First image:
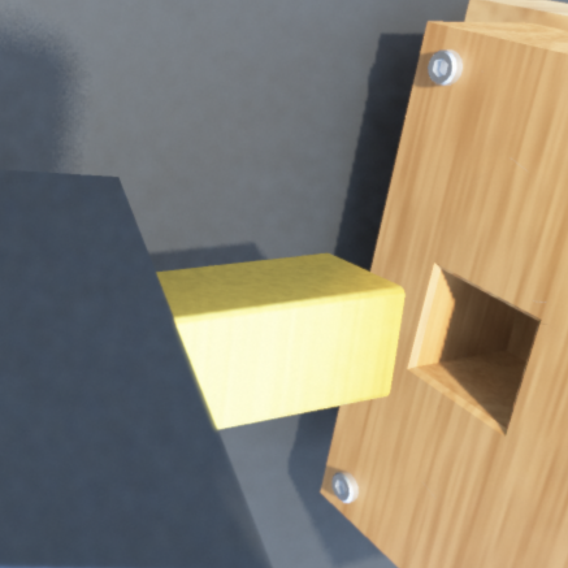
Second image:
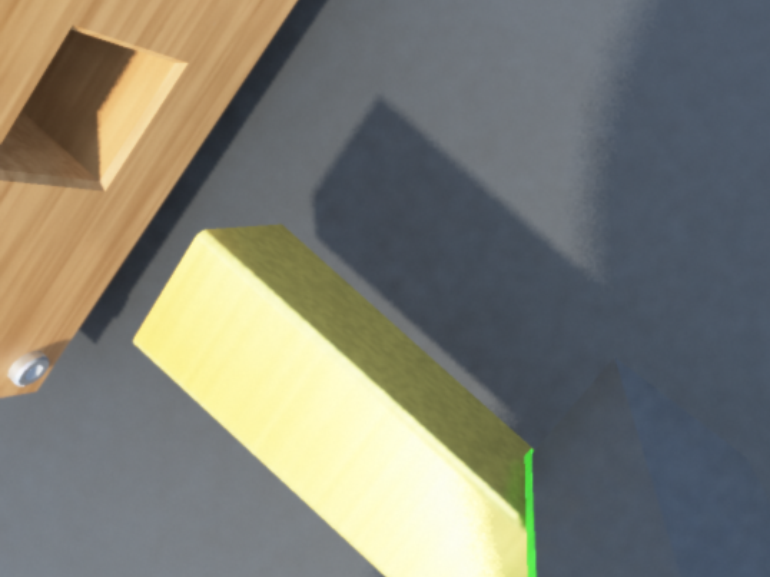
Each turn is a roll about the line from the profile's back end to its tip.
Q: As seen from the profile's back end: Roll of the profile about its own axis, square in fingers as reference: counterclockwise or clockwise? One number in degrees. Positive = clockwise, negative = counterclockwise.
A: -5.6
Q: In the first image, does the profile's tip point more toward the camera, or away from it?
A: Away
